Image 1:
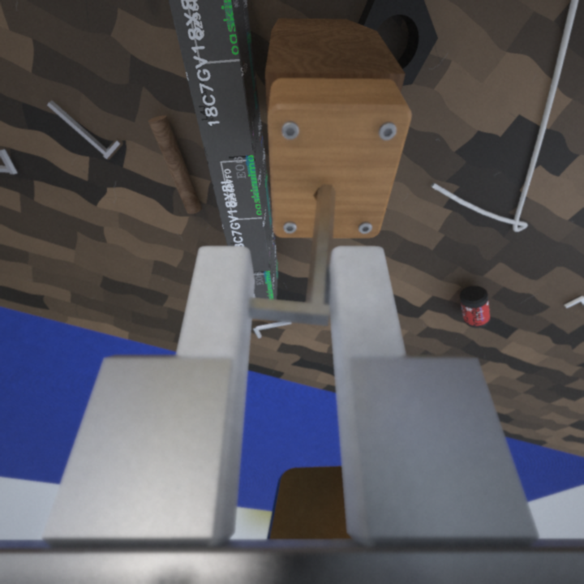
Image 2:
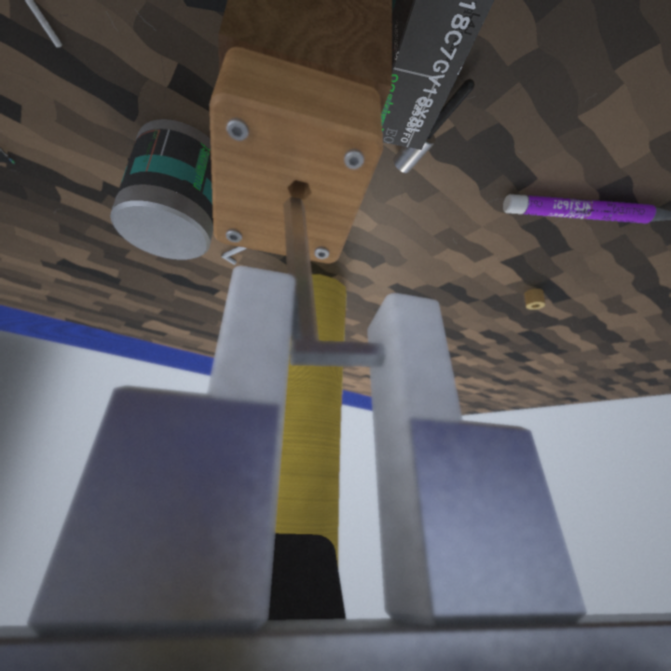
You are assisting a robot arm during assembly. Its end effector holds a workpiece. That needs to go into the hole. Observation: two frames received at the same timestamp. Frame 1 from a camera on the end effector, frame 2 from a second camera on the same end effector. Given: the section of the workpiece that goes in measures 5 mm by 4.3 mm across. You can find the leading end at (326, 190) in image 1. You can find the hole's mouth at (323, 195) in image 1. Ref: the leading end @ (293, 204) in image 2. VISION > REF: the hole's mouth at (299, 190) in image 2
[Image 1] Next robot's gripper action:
Swing the workpiece's tail end 7.5° to the right and 4.1° toward the viewer, pivoting on its leading end. Move the workpiece 0.0012 m to the left and 0.0027 m away from the viewer. Then push it straight in.

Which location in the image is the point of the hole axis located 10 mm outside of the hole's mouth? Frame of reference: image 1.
(325, 216)

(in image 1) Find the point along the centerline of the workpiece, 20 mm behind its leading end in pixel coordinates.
(322, 242)

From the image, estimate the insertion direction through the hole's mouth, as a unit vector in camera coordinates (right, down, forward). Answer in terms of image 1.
[0.00, -0.77, 0.64]

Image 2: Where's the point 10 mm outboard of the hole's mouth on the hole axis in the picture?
(296, 221)

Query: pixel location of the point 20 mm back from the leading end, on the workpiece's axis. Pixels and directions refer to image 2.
(299, 267)

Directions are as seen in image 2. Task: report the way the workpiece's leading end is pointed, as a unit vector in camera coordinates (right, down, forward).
[-0.11, -0.84, 0.54]

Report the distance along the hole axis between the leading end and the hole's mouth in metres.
0.0018 m

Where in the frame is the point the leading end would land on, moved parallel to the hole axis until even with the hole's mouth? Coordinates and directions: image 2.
(294, 199)

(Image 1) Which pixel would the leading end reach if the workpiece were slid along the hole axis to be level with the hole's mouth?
(326, 186)

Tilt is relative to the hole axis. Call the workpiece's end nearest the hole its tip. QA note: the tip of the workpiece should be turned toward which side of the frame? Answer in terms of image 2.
Right

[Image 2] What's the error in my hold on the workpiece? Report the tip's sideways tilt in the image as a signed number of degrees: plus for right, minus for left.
-7.0°

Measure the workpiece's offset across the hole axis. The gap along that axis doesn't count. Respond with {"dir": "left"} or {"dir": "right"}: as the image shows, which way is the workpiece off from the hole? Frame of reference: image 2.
{"dir": "left"}

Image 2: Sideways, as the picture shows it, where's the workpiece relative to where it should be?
Too far left
